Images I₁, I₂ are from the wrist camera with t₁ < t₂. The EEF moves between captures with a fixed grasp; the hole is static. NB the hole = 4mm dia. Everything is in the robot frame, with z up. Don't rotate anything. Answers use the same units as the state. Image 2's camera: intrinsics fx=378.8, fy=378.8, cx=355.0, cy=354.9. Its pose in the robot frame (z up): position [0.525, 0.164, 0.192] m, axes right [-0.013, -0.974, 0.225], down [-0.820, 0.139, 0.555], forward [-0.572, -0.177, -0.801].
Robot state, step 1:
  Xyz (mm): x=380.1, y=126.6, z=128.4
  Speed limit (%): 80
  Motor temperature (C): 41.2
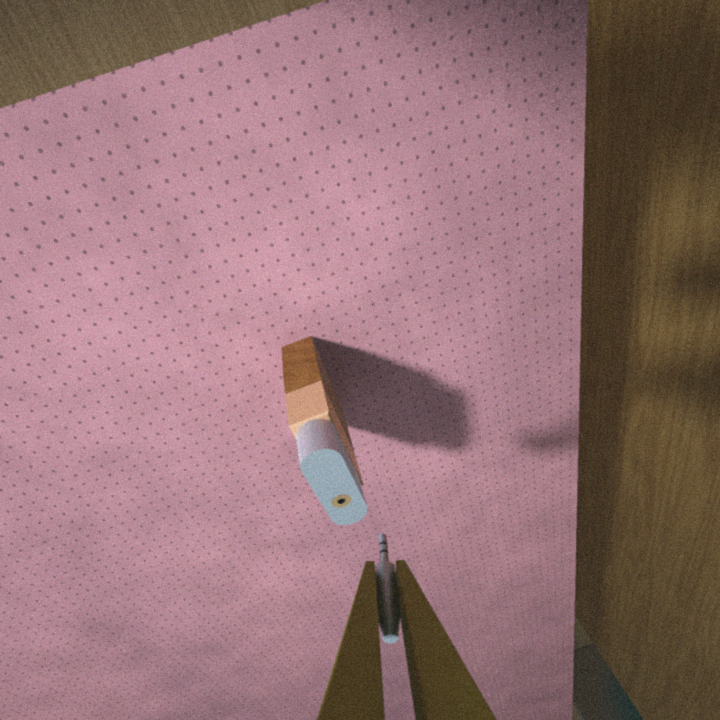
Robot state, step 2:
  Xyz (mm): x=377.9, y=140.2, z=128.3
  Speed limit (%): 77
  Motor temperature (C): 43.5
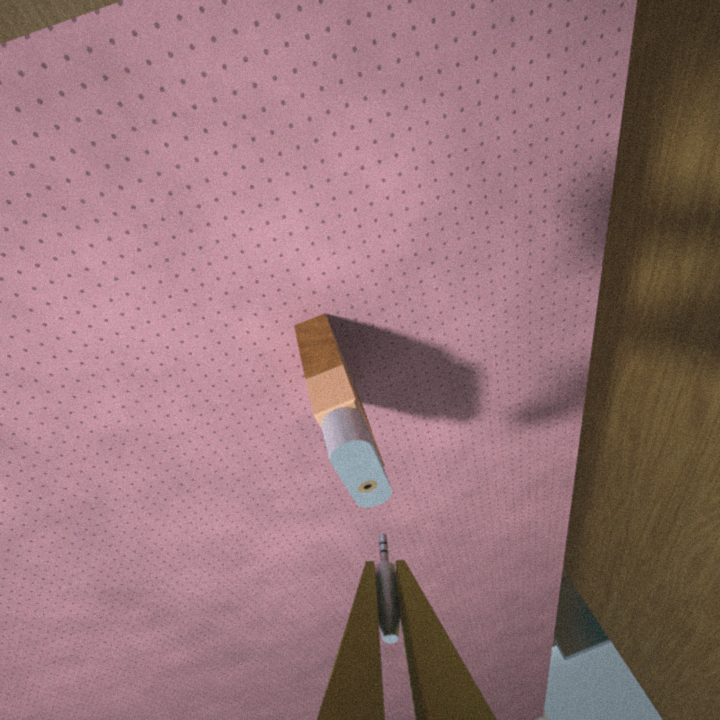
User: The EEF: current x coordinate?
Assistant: 377.9 mm
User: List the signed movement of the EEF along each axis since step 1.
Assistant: x=-2.2, y=13.6, z=-0.1
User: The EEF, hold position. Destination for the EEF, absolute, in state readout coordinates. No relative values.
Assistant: x=377.9, y=140.2, z=128.3
